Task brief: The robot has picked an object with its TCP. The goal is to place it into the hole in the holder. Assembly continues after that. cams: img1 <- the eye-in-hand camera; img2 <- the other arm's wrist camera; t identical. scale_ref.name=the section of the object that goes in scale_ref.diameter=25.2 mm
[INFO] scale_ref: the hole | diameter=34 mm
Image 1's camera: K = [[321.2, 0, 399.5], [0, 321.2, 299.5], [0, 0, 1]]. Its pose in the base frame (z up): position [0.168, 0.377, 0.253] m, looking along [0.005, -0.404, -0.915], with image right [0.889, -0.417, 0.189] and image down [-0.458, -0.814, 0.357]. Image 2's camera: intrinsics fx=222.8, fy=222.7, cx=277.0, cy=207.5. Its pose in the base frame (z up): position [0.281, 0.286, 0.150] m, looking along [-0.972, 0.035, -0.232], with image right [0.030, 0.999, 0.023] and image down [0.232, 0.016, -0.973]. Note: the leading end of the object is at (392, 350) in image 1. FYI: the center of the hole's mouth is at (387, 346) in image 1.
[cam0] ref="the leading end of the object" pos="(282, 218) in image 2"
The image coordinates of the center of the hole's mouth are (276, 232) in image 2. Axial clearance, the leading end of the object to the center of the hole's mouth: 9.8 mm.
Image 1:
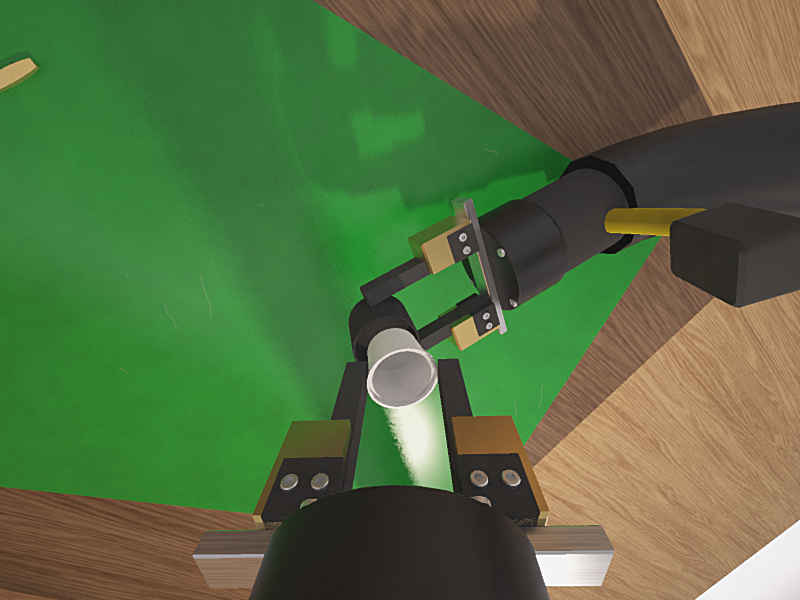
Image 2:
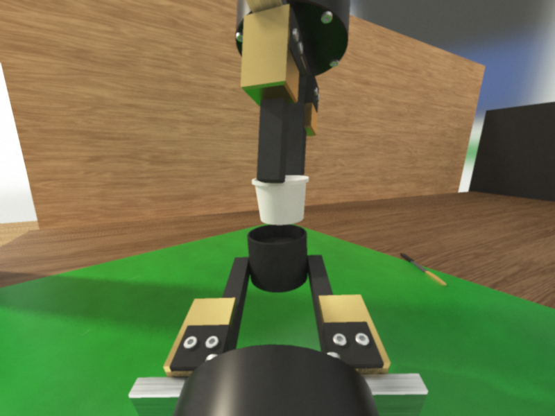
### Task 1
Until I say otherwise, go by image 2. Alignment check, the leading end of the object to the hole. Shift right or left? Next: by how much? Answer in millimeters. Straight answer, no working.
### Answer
3.5 mm left
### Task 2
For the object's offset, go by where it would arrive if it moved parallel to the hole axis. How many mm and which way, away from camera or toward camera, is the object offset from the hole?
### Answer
2.6 mm toward the camera.
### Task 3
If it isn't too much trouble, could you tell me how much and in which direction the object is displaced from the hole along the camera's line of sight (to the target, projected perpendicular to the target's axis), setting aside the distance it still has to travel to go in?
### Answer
2.6 mm toward the camera
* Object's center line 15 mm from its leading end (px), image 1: (399, 368)
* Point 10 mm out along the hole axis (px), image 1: (390, 357)
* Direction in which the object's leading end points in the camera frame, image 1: [-0.22, -0.41, 0.88]
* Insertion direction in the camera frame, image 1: [-0.21, -0.41, 0.88]
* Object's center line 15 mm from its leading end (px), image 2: (280, 193)
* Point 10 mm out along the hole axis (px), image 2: (276, 216)
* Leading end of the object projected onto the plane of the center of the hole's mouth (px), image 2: (282, 233)
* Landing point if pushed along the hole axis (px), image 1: (388, 339)
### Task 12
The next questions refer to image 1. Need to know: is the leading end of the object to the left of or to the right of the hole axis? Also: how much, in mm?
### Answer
2.1 mm right
